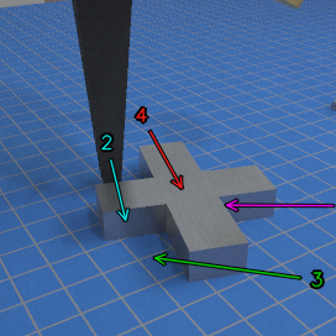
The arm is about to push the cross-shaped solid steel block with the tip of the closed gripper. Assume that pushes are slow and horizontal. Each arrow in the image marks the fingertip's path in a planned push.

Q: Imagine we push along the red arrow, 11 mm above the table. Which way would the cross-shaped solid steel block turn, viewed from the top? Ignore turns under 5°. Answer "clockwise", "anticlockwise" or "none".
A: none
